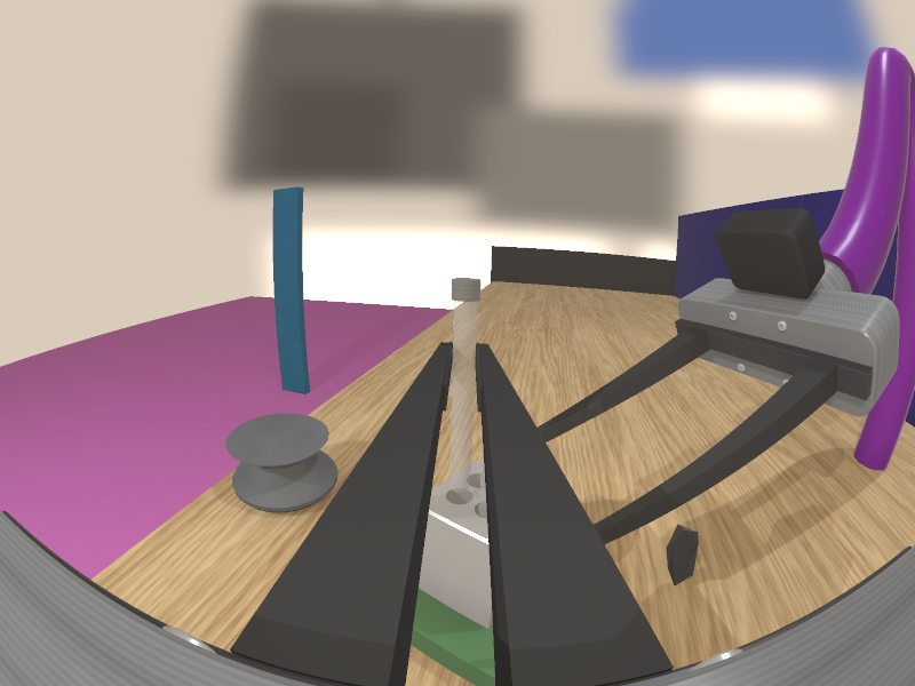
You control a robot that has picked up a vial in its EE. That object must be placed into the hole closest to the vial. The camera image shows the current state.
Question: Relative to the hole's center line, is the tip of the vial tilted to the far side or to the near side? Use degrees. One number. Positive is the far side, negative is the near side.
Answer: 0
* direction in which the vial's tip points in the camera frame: [-0.03, 0.98, 0.22]
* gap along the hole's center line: 5.4 mm
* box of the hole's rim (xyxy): [445, 488, 473, 504]

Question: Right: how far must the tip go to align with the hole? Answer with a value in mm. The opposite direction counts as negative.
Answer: +0.2
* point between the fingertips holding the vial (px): (464, 351)
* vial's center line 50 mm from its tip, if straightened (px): (463, 381)
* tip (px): (459, 490)
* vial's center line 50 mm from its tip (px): (463, 381)
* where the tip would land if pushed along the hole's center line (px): (458, 500)

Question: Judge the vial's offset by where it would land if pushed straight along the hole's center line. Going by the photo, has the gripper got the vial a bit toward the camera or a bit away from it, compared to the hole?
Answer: A bit toward the camera, 3.1 mm.

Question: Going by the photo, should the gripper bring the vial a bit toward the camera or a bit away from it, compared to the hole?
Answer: A bit away from the camera, 3.1 mm.
